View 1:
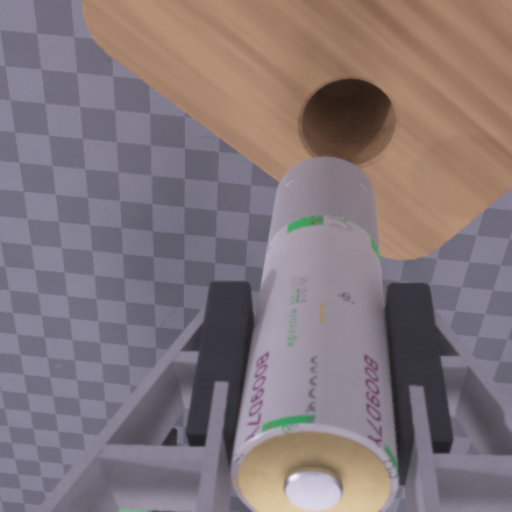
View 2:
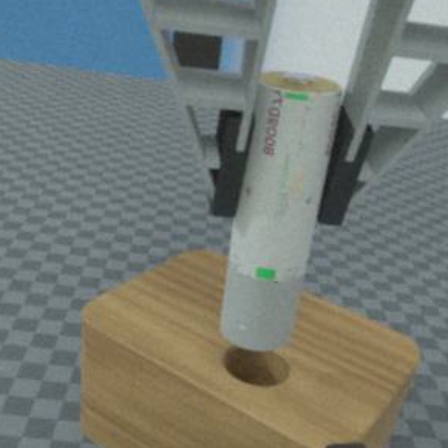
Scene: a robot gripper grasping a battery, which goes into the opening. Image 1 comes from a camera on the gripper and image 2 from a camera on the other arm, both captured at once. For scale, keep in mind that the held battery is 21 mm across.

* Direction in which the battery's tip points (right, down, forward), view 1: [0.09, -0.54, 0.84]
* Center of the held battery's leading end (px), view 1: (325, 200)
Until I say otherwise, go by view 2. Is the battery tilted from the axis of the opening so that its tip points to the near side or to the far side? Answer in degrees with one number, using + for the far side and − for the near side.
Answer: 0
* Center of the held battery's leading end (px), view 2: (255, 330)
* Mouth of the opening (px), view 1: (348, 125)
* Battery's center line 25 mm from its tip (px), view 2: (268, 254)
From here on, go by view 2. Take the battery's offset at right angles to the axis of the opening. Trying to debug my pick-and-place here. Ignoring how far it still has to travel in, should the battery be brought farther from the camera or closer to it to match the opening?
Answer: Farther
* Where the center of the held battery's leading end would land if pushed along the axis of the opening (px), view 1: (324, 160)
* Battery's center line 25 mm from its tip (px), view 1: (322, 269)
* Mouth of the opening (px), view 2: (257, 363)
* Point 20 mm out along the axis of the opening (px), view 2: (268, 311)
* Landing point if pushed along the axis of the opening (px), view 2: (245, 380)
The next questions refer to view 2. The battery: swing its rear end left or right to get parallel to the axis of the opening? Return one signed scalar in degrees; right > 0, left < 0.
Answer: +1
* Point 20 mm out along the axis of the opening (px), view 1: (352, 165)
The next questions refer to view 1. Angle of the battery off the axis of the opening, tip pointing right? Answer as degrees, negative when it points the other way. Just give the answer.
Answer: +2
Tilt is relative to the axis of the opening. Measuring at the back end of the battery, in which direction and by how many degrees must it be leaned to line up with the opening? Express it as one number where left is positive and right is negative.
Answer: -2°
